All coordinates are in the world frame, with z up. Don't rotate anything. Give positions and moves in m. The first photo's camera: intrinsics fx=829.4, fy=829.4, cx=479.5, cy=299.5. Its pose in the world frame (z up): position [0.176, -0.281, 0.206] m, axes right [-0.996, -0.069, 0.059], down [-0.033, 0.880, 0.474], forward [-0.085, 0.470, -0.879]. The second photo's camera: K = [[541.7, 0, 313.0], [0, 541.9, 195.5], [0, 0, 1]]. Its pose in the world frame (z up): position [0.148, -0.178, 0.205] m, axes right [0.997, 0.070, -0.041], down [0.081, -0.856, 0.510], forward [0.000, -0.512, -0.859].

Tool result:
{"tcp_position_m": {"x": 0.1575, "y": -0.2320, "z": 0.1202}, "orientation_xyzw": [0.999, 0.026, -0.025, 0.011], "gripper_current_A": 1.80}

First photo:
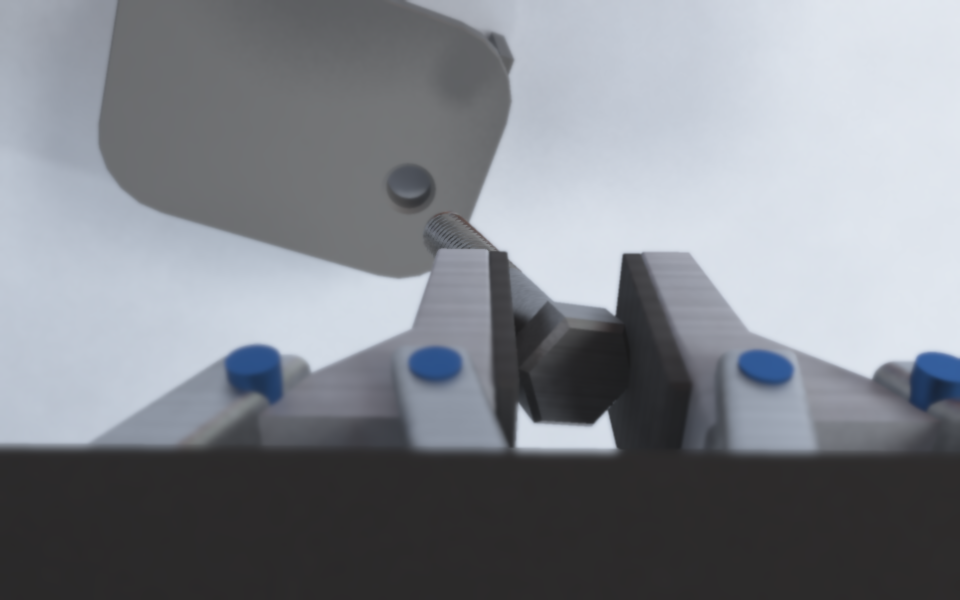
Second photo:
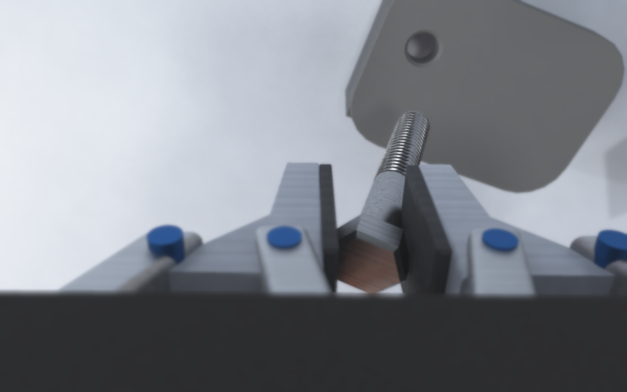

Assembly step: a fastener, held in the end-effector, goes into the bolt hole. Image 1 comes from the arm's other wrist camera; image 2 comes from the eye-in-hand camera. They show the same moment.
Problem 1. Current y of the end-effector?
-0.2320 m

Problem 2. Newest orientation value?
[0.999, 0.026, -0.025, 0.011]

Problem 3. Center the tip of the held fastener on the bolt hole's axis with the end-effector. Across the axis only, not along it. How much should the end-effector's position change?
{"x": 0.0063, "y": 0.0077, "z": 0.0000}

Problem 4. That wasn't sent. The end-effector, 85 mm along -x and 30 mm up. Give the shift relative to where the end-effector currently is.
{"x": -0.0850, "y": 0.0000, "z": 0.0300}
